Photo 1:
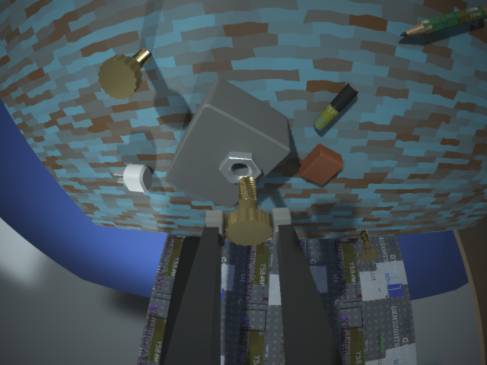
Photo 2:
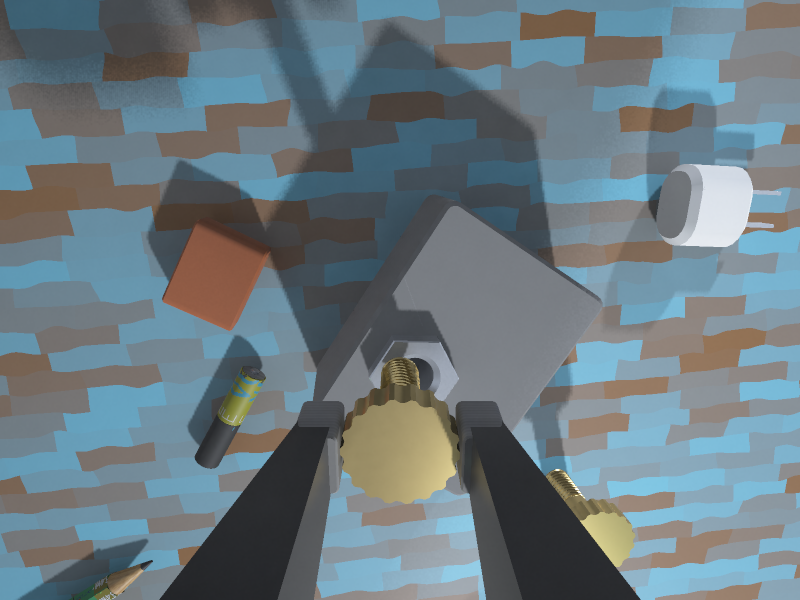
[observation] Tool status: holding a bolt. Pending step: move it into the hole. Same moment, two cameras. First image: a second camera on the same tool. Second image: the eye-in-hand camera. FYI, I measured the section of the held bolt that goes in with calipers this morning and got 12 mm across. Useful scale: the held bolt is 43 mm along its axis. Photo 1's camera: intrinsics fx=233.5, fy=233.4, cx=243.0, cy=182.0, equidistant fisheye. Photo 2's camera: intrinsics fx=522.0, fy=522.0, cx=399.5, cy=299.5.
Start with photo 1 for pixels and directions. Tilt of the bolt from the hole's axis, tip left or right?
Left
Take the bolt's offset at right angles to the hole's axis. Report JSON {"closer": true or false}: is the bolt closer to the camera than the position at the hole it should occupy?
{"closer": false}
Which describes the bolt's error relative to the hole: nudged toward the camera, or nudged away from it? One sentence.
It's nudged away from the camera.
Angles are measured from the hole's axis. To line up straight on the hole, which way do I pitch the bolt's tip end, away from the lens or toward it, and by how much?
Toward the lens, 4°
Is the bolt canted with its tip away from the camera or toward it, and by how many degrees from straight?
Tip away from the camera, 4°
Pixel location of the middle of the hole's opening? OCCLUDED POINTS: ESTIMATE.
(239, 171)
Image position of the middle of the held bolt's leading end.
(247, 181)
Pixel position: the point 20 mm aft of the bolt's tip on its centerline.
(247, 203)
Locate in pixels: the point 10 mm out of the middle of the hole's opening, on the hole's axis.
(238, 182)
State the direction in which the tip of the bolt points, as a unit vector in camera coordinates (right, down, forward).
[-0.01, -0.71, 0.70]
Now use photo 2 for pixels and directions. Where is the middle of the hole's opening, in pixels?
(414, 378)
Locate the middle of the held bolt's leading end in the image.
(400, 373)
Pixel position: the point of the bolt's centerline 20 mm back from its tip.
(400, 405)
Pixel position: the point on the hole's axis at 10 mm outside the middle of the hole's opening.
(418, 391)
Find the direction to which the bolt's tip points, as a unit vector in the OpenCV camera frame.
[0.00, -0.31, 0.95]
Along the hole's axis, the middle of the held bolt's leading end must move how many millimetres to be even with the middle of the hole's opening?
5.1 mm
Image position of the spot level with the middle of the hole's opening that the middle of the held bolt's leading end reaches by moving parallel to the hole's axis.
(398, 367)
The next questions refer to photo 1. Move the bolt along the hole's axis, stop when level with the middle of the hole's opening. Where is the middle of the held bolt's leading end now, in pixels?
(247, 176)
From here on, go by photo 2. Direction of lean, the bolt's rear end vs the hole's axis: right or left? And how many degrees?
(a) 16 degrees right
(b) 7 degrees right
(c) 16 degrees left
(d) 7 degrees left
d
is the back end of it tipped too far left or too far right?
left
